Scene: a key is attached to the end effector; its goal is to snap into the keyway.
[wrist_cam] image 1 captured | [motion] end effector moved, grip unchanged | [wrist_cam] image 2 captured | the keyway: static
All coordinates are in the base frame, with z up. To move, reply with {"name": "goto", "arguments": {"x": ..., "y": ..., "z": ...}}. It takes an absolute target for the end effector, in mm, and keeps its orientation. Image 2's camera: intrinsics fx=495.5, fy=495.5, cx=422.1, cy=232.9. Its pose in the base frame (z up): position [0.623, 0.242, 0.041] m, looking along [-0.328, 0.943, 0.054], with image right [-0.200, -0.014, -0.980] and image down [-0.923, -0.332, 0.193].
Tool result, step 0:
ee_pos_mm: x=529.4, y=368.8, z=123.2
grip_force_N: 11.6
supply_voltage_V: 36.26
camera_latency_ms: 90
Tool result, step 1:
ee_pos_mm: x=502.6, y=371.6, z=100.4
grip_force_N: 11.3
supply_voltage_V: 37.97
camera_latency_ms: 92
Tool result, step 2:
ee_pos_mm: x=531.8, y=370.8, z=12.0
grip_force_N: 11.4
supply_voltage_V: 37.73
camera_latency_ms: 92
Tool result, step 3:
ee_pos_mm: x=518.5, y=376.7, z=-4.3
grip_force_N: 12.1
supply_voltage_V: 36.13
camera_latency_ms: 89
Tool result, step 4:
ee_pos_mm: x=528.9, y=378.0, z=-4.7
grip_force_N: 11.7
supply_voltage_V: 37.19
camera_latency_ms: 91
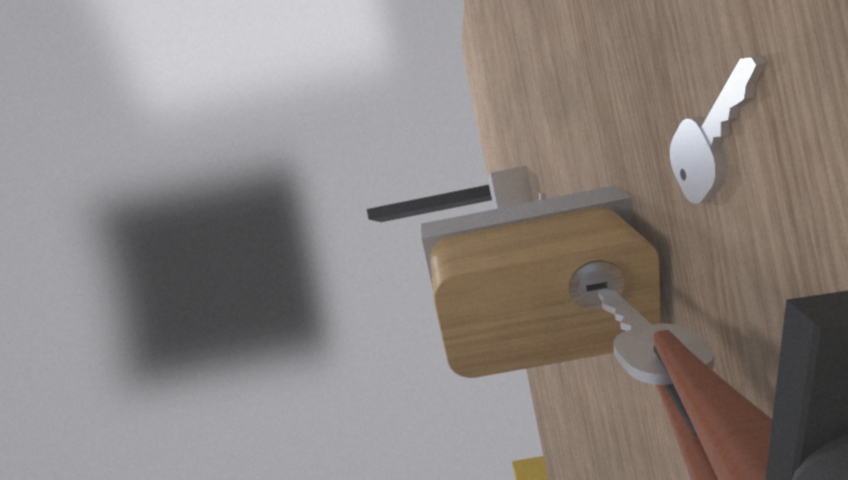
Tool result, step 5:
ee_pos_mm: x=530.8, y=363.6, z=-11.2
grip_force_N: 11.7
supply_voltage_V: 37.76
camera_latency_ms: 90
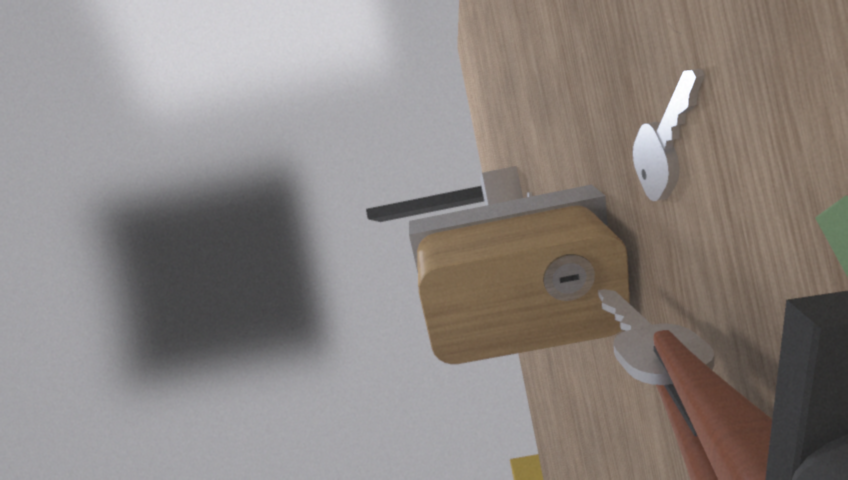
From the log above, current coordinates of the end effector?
x=530.8, y=363.6, z=-11.2

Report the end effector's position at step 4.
x=528.9, y=378.0, z=-4.7

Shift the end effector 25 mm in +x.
{"name": "goto", "arguments": {"x": 555.8, "y": 363.6, "z": -11.2}}
